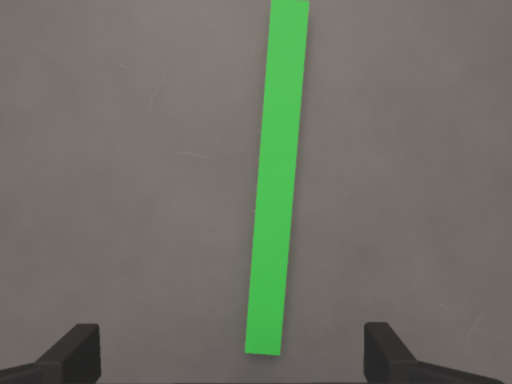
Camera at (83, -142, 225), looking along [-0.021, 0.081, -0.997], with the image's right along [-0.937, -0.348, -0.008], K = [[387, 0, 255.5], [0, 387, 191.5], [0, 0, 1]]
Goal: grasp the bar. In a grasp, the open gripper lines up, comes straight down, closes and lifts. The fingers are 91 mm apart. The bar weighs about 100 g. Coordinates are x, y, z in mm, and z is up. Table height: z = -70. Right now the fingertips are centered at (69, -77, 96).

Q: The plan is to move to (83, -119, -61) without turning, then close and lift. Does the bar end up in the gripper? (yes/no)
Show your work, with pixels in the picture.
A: Open fingertips: (185, 189) and (308, 188)
Their height above the table: 9 mm
Way in: clear.
The fingers overlap it by 9 mm from their tips.
Width at the pads: 26 mm
Once gripped, the pads press on it head-on.
Weight: about 100 g
Center of mass: (275, 183), 4 mm horizontally from the middle of where it's gripped
The pads can hold that.
Answer: yes

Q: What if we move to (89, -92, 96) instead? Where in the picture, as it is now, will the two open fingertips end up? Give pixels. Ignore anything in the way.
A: (58, 292) and (324, 290)

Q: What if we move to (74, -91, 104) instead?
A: (89, 317) and (371, 316)

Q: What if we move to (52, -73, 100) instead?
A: (139, 383) and (409, 382)

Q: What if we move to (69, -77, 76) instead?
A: (121, 325) and (349, 324)

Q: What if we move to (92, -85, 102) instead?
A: (32, 312) and (309, 311)
